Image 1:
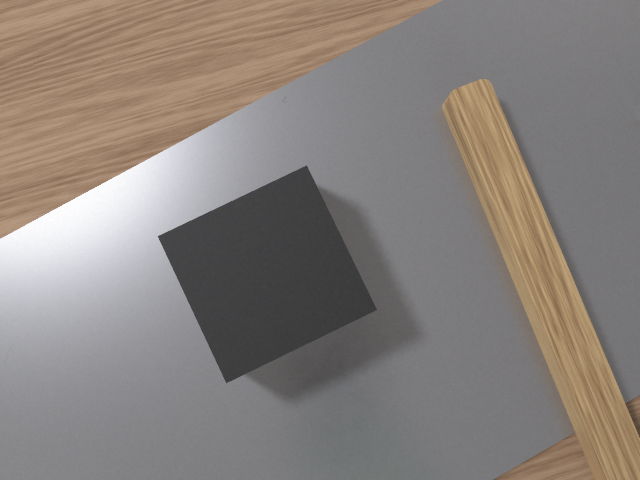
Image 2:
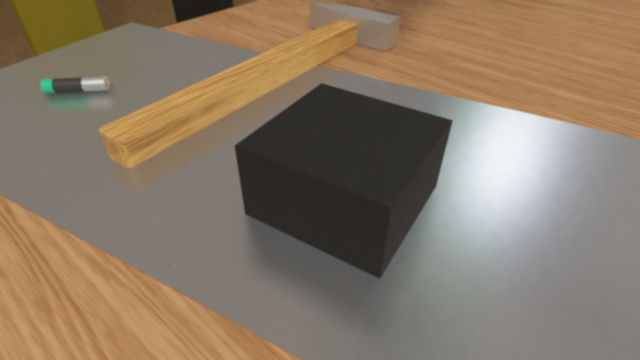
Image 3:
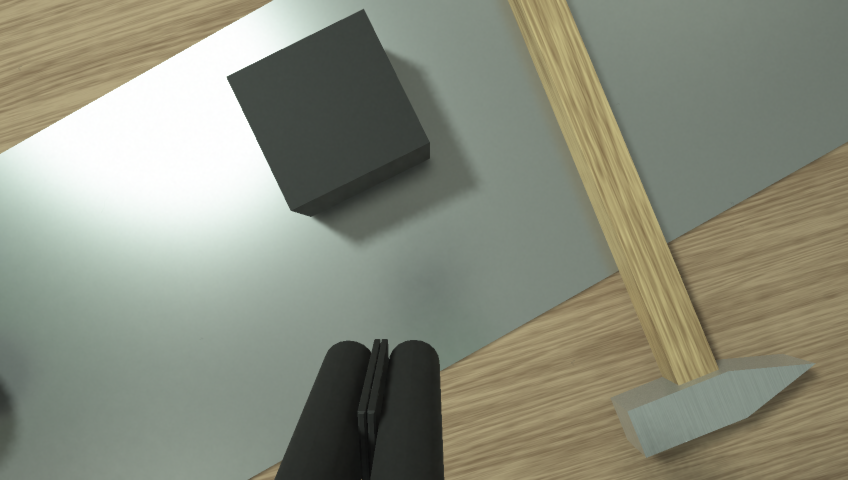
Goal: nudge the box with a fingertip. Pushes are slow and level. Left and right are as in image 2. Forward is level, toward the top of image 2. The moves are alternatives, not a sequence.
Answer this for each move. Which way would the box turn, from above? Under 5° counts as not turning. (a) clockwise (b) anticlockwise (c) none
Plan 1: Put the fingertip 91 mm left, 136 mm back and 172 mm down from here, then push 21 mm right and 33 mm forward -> c
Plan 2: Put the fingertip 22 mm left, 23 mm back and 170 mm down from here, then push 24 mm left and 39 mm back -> c
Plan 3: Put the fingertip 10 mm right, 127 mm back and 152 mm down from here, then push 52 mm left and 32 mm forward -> c
